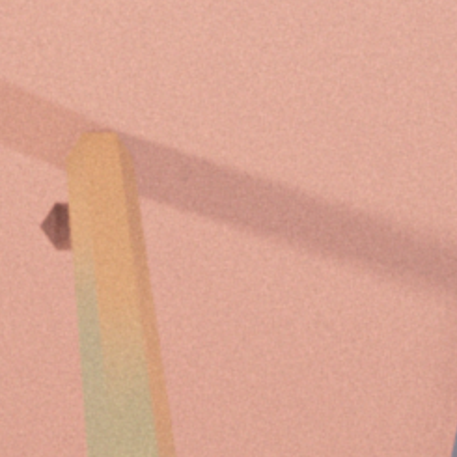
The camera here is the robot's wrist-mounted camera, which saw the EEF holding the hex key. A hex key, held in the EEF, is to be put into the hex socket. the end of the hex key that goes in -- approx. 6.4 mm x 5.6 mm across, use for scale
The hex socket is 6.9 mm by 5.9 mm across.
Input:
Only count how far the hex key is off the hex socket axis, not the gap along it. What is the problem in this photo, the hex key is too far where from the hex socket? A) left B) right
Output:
B
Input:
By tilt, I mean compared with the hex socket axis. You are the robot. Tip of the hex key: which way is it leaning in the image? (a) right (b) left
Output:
b
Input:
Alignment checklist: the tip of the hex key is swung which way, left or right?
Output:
left
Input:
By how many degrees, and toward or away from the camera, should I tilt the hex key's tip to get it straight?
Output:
4 degrees, toward the camera.
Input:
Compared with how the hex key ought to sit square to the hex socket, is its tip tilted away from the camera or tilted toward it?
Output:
Away from the camera
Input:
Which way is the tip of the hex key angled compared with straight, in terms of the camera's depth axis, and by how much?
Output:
Away from the camera, 4°
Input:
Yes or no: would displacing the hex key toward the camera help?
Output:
No
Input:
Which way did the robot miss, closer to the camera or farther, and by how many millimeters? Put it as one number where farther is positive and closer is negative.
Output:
-9 mm
